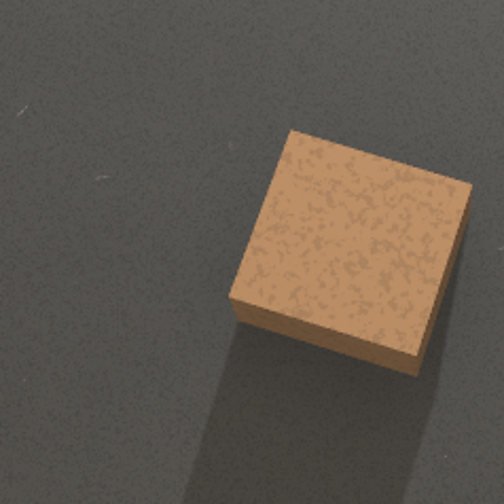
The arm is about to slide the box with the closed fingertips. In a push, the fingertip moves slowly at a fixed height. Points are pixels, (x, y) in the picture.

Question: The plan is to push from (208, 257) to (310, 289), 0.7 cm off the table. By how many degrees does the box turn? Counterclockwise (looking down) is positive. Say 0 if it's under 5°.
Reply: 9
